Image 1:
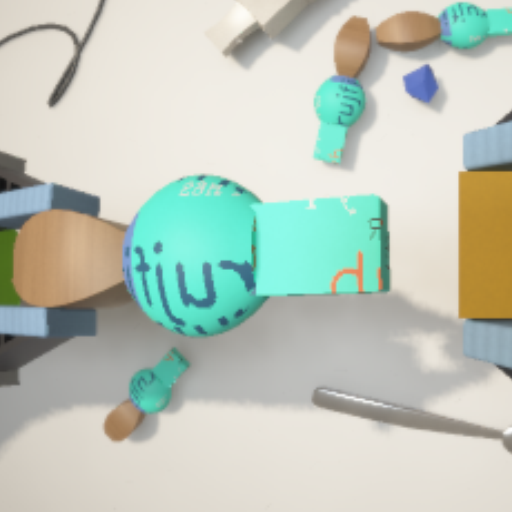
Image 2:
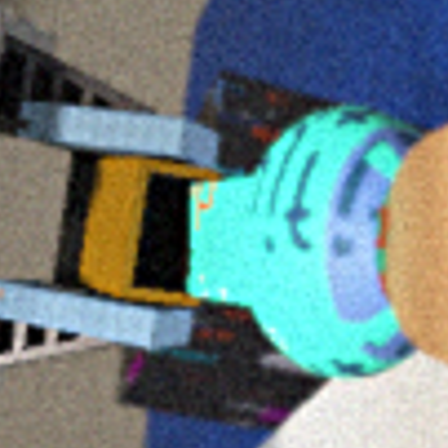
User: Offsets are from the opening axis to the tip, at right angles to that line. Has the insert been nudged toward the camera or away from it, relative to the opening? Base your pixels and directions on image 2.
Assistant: Away from it

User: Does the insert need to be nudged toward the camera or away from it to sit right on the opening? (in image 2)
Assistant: Toward it

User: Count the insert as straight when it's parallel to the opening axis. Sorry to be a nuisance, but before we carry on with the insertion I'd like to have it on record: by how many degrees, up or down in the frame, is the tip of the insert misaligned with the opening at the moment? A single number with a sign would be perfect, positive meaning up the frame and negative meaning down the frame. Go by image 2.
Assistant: -3°

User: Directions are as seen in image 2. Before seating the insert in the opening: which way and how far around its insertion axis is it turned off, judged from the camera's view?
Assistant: counterclockwise 7°

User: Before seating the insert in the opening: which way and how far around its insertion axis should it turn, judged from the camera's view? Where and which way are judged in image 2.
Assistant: clockwise 7°
